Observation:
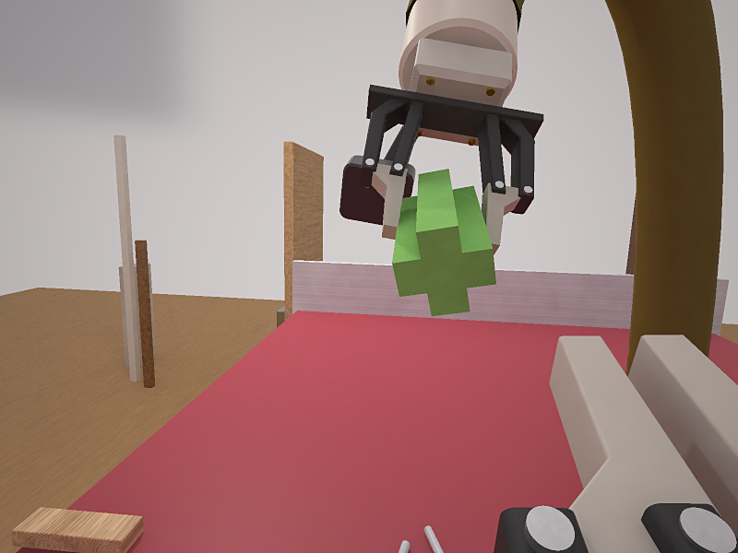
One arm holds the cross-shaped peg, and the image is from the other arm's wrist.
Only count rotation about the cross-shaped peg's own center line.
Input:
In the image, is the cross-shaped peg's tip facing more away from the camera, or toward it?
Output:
Toward
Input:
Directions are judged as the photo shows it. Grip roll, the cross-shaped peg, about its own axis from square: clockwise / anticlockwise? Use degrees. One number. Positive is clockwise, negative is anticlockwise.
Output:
-21.1
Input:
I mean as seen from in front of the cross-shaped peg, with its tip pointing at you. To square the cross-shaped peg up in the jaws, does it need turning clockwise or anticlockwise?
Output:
Clockwise
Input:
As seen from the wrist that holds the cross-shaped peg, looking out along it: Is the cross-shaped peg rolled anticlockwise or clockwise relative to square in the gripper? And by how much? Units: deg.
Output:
Clockwise, 21.1°
